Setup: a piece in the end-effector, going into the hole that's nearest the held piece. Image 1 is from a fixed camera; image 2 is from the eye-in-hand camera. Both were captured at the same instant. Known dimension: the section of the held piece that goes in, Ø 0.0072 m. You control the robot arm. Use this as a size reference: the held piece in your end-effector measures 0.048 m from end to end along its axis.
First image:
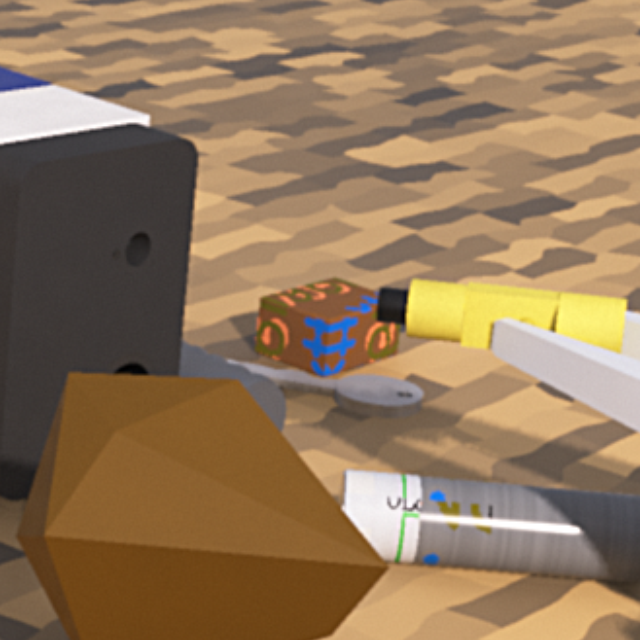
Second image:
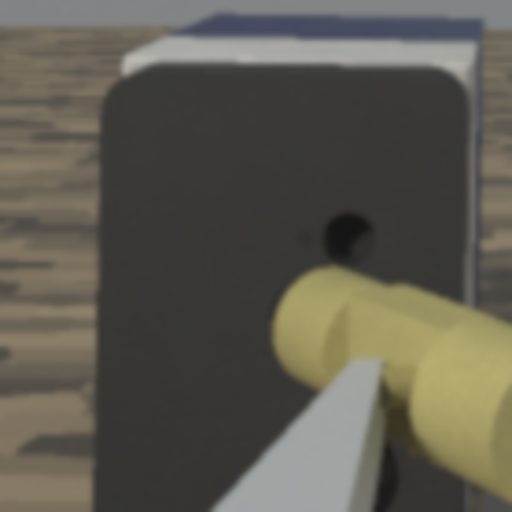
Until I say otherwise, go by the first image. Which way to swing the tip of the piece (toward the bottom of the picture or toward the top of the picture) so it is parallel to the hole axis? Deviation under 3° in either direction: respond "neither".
Up

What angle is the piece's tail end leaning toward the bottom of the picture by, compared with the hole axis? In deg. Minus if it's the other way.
-13

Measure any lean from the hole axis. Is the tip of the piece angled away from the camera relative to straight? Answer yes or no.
no

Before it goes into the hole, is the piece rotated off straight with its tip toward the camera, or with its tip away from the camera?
It's rotated with its tip toward the camera.
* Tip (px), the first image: [378, 304]
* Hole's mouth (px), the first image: [138, 249]
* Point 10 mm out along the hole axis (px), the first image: [170, 261]
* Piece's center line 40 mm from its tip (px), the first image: [580, 327]
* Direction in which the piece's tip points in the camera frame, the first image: [-0.98, -0.11, 0.17]
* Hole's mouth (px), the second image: [348, 239]
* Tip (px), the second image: [299, 313]
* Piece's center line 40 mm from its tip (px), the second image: [503, 406]
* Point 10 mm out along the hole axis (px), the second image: [341, 254]
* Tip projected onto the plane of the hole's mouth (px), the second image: [358, 195]
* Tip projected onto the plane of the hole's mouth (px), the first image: [144, 220]

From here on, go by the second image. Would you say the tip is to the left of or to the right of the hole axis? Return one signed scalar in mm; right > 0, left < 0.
1.4

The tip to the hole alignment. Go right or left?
Left

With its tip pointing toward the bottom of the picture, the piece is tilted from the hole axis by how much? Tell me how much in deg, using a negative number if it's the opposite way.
1
